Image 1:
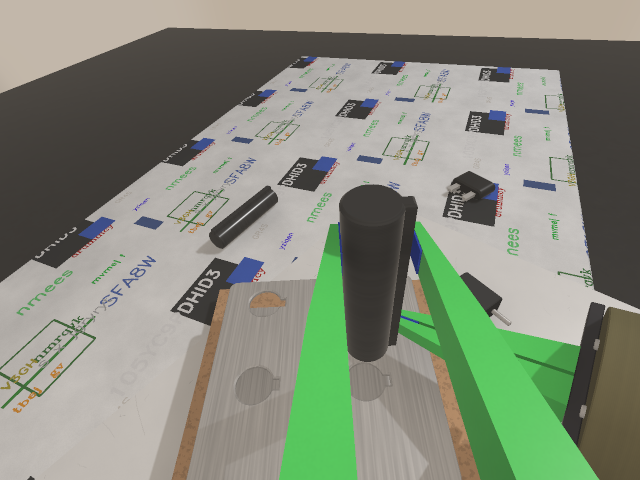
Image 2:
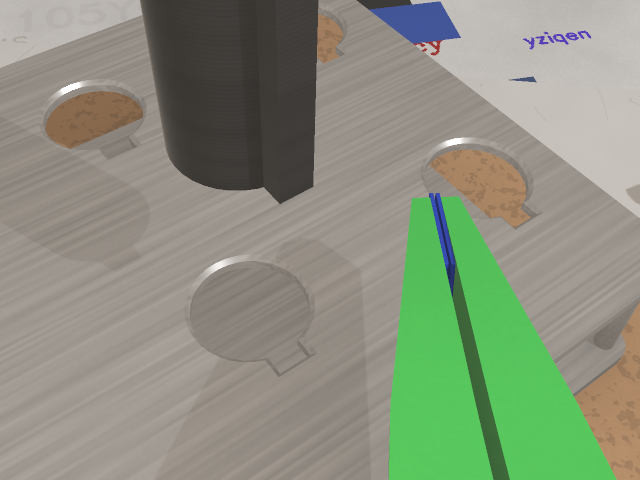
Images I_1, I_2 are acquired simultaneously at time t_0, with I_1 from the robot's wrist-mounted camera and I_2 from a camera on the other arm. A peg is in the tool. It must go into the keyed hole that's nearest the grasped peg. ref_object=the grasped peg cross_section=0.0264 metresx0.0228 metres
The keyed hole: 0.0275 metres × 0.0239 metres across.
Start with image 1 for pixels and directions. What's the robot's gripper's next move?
It's lined up and straight, so push it straight in.
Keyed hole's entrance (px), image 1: [364, 379]
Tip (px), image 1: [366, 342]
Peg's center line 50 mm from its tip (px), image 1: [368, 283]
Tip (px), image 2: [240, 142]
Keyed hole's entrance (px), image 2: [249, 305]
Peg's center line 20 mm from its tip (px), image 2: [232, 34]
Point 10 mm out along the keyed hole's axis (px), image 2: [247, 275]
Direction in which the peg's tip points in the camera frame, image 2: [-0.02, 0.64, 0.77]
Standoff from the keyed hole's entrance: 44.1 mm
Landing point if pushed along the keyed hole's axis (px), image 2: [251, 304]
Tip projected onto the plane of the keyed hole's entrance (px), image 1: [364, 379]
